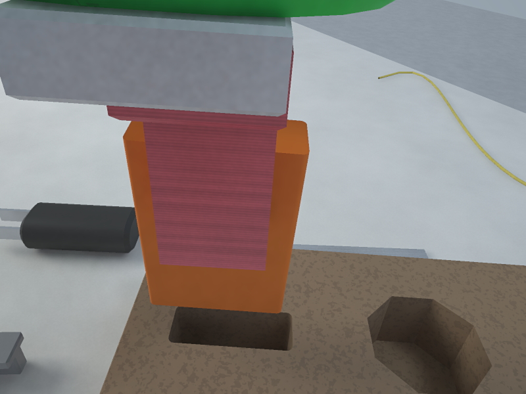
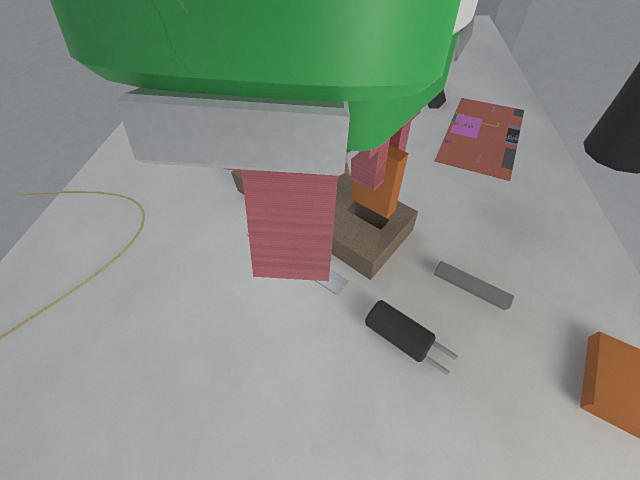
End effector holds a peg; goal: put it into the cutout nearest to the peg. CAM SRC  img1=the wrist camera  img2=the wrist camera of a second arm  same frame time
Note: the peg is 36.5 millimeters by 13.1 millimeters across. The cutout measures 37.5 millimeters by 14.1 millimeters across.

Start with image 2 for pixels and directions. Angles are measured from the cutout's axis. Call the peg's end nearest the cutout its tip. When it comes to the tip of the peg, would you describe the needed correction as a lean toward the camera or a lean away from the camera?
Away

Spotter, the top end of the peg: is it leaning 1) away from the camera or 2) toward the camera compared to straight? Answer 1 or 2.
1
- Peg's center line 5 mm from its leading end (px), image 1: [218, 278]
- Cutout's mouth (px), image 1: [232, 326]
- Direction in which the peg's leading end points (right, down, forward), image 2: [0.00, 0.66, 0.75]
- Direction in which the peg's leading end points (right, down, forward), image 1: [-0.07, 0.76, 0.64]
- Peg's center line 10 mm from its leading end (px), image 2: [374, 195]
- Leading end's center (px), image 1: [218, 289]
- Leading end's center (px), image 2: [373, 204]

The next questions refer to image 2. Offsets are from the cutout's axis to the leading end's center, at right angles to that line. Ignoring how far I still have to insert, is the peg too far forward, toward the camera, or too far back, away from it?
It's too far forward.

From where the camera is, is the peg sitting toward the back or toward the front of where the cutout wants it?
front
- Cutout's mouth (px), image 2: [367, 214]
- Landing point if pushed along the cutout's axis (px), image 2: [371, 217]
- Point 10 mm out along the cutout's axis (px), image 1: [232, 305]
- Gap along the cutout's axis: 17 mm
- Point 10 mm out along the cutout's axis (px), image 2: [368, 207]

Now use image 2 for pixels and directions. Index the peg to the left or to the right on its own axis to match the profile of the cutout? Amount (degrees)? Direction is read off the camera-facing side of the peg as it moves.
Left, 1°
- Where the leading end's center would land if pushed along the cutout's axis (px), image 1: [218, 326]

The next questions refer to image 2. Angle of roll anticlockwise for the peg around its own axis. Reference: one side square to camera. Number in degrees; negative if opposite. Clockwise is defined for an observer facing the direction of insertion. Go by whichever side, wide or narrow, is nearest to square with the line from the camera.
-28
